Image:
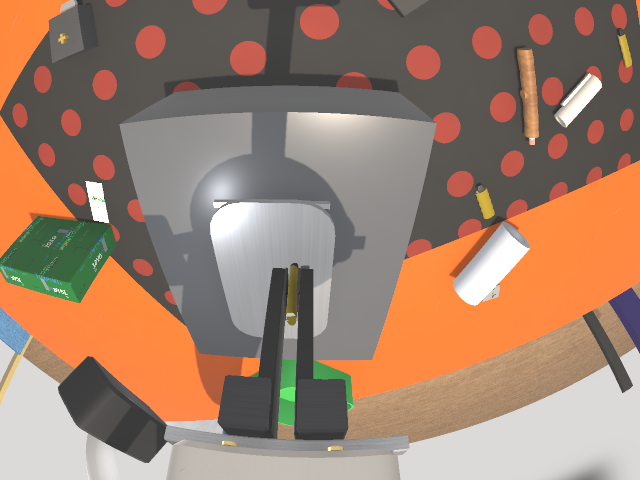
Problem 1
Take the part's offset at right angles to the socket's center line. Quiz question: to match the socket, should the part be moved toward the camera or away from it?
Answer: Away from it
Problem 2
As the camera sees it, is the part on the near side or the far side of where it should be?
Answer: the near side
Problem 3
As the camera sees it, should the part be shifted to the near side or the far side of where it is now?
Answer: the far side
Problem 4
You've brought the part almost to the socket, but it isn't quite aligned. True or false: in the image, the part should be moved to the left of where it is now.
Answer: False
